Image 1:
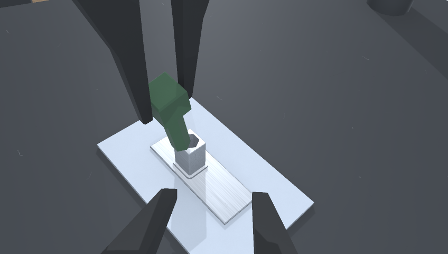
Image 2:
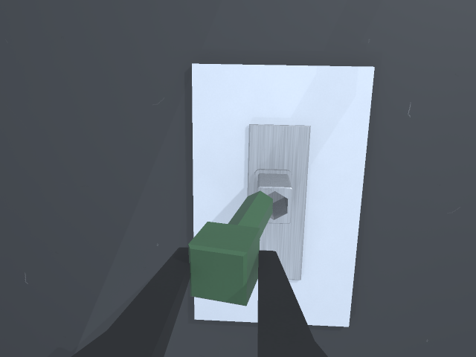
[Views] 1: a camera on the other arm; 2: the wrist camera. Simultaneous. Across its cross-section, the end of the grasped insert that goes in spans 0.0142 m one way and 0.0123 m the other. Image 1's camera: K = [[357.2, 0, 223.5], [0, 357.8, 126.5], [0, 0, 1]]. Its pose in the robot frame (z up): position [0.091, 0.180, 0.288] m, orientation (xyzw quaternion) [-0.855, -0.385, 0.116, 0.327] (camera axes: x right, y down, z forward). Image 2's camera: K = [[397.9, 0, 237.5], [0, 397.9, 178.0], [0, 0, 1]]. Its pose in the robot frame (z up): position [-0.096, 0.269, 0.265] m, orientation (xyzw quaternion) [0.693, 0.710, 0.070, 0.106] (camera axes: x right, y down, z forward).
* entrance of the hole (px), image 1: (189, 141)
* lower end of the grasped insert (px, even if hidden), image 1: (181, 143)
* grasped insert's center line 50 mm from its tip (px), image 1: (167, 105)
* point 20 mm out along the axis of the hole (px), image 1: (188, 122)
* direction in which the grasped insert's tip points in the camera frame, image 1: [0.06, 0.49, 0.87]
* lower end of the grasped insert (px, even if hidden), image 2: (260, 204)
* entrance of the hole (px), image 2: (274, 205)
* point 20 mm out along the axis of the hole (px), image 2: (276, 220)
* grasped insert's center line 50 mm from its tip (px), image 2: (230, 253)
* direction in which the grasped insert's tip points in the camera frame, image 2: [0.27, -0.30, 0.92]
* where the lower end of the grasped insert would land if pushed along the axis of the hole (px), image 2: (260, 203)
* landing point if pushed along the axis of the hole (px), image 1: (181, 144)
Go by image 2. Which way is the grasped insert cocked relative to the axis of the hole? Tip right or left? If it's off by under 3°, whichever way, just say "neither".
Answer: right
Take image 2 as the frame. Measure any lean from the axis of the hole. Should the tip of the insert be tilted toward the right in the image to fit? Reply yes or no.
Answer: no
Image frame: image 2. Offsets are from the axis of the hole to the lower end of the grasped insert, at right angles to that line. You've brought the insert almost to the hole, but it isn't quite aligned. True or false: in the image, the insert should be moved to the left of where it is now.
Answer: False
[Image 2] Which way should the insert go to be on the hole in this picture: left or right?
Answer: right
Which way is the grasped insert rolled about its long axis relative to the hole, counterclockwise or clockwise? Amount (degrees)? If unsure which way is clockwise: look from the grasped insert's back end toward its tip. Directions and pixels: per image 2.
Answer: 0°
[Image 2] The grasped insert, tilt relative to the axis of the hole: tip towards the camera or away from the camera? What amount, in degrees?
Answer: towards, 3°
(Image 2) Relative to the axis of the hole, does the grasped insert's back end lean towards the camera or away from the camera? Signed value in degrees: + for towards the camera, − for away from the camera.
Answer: -3
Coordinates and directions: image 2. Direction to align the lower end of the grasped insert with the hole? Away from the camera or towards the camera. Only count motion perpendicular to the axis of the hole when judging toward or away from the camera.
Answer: away
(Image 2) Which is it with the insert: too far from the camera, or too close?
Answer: Too close to the camera, 1.7 mm.
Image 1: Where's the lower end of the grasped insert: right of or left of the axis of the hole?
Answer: left
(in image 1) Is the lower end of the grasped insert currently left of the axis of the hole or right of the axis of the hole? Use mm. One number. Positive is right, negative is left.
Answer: -6.1
